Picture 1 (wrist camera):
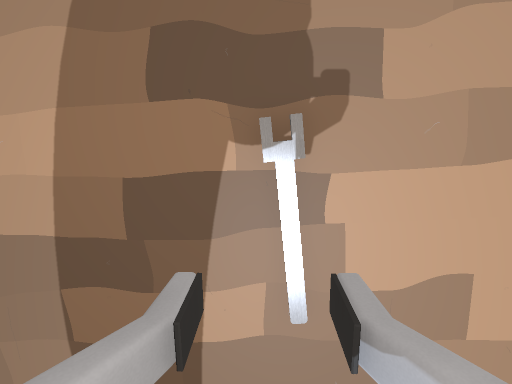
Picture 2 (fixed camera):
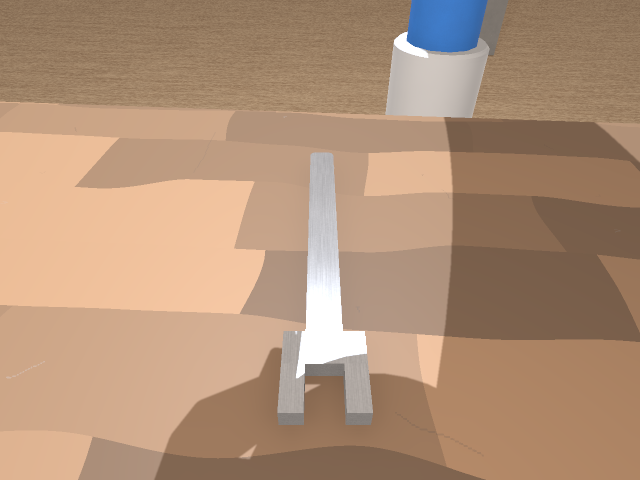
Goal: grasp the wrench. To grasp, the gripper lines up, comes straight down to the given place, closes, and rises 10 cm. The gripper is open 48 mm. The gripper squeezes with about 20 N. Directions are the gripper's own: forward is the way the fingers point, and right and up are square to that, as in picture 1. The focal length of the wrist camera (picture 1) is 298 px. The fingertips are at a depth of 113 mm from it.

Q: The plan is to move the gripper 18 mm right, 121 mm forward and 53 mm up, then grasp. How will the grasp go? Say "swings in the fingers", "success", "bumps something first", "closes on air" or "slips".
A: success
